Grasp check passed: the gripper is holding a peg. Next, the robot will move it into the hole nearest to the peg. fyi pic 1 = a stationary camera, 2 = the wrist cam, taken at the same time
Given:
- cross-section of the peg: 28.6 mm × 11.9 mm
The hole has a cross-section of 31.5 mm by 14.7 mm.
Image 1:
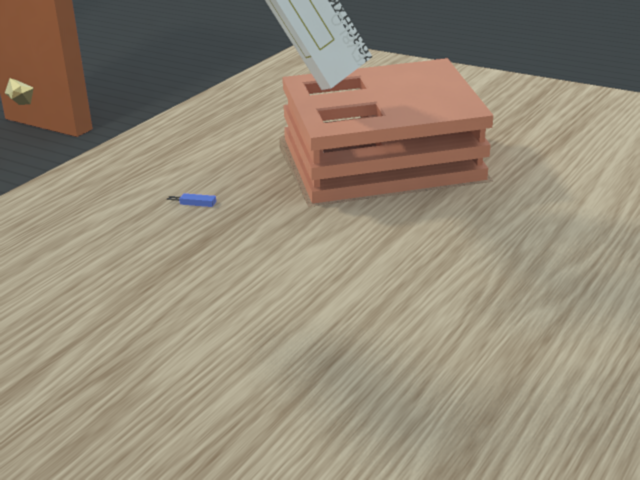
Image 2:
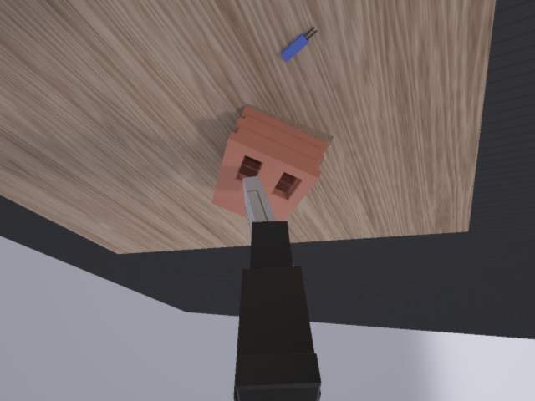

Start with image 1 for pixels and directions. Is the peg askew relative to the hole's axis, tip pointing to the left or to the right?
Right
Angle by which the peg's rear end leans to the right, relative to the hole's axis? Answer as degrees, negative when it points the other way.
-32
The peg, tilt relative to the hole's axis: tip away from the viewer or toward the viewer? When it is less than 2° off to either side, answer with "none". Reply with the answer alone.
Toward
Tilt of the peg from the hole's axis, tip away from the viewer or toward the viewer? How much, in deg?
Toward, 14°
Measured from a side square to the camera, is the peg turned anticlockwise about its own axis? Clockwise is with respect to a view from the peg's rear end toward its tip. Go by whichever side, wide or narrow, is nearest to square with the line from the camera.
Yes
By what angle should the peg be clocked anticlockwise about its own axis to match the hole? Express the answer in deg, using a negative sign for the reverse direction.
-20
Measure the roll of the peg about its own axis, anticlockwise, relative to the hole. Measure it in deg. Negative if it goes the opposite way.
20
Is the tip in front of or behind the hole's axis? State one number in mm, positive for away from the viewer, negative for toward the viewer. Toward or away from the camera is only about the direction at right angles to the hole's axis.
8.9
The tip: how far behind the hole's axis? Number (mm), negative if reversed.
8.9
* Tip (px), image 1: [347, 73]
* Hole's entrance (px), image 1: [350, 112]
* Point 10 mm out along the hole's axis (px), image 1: [350, 94]
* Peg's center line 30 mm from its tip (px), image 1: [316, 23]
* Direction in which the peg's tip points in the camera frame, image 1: [0.53, 0.80, 0.29]
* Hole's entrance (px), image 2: [248, 171]
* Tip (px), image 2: [251, 193]
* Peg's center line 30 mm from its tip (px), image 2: [259, 217]
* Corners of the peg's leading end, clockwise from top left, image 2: [242, 178], [258, 175], [260, 207], [245, 209]
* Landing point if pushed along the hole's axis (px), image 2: [258, 176]
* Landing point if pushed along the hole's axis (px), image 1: [347, 104]
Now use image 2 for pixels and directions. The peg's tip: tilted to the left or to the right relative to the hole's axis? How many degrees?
Left, 20°
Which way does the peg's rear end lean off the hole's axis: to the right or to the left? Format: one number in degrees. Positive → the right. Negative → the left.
20
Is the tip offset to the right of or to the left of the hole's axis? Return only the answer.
Right
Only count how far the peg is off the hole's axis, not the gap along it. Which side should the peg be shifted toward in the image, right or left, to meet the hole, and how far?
Left, 9.1 mm
